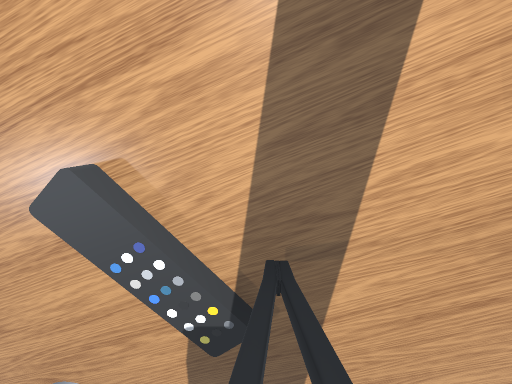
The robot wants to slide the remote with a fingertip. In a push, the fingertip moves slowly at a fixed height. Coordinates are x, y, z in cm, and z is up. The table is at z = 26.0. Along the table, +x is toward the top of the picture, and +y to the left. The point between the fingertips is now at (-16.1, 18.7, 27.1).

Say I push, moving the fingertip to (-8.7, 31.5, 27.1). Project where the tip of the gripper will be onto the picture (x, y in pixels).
(47, 149)

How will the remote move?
It slides along with almost no turn.

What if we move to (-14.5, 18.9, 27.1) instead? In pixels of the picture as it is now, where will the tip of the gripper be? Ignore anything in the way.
(274, 246)

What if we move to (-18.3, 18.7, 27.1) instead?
(275, 294)
